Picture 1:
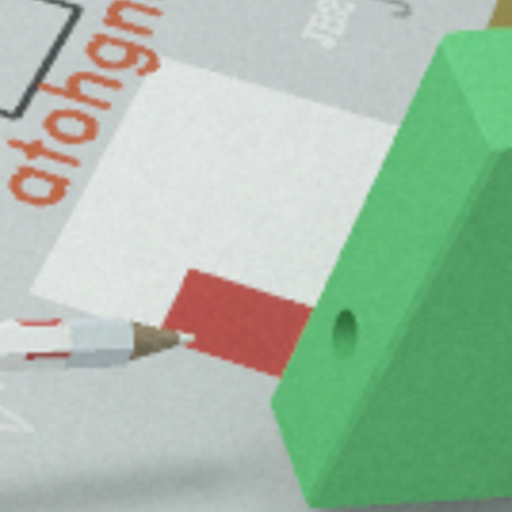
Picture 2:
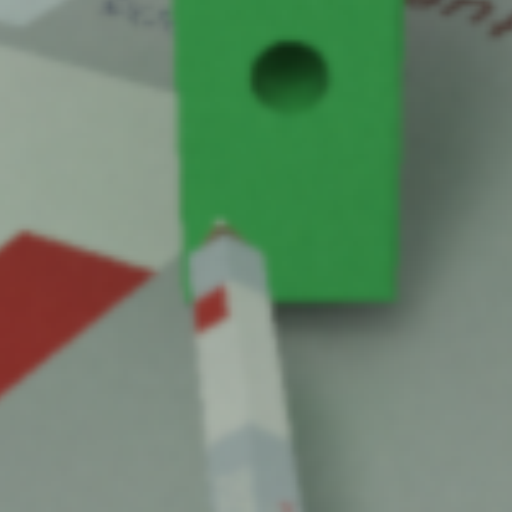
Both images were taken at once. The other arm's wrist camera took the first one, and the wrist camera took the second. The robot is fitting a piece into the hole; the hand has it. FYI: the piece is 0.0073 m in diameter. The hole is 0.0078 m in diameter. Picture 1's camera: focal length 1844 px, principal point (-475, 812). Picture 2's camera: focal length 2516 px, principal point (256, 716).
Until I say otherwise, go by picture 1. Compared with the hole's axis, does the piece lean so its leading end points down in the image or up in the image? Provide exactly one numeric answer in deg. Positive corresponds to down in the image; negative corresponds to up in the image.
0.9
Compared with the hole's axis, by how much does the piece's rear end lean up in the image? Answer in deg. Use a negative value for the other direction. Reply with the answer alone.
0.9
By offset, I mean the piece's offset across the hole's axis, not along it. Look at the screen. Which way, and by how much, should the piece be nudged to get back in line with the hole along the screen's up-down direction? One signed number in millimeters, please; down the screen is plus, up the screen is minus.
+1.0 mm
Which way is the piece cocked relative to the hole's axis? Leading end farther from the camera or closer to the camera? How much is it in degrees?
farther, 7.4°
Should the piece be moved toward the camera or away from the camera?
toward the camera
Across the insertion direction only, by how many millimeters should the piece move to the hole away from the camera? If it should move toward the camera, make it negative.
-8.2 mm
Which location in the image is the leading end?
(193, 338)
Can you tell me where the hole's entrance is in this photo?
(344, 336)
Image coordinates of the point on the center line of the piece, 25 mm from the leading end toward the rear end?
(31, 345)
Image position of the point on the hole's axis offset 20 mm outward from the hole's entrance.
(205, 344)
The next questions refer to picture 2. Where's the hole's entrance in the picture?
(289, 78)
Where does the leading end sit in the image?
(220, 223)
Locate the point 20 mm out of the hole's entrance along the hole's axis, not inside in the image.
(288, 178)
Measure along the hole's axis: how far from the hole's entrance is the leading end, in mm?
18.7 mm
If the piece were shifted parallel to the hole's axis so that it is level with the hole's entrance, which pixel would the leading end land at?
(225, 128)
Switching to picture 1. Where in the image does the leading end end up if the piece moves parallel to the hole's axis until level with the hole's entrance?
(319, 330)
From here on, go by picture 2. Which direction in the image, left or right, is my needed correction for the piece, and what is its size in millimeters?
Right, 6.1 mm
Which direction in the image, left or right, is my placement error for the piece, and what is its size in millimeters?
Left, 6.1 mm
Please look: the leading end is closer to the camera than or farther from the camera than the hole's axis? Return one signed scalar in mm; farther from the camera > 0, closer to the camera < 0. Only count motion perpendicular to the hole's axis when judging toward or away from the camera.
5.5
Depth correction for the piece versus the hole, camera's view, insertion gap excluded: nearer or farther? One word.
nearer
